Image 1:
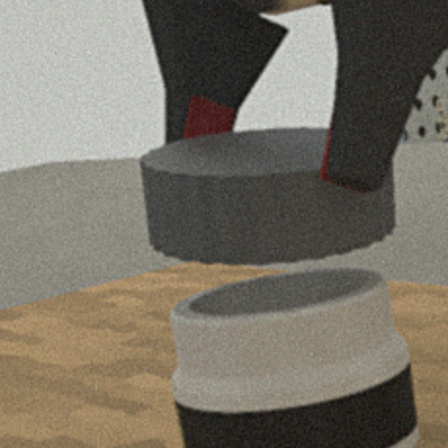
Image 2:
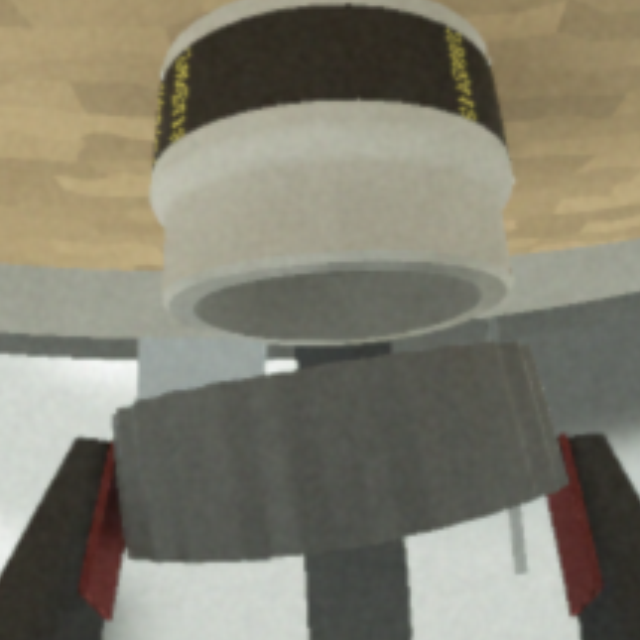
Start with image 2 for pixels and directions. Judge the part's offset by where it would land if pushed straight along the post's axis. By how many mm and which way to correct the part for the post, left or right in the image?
3 mm right
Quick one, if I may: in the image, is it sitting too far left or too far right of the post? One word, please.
left
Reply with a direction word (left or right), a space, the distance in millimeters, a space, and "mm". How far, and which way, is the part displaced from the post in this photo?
left 3 mm
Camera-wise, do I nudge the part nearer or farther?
farther
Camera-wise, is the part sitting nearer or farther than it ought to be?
nearer
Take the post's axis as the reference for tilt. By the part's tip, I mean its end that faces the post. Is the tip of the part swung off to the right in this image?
No.
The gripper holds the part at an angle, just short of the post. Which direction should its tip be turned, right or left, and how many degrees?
Right, 7 degrees
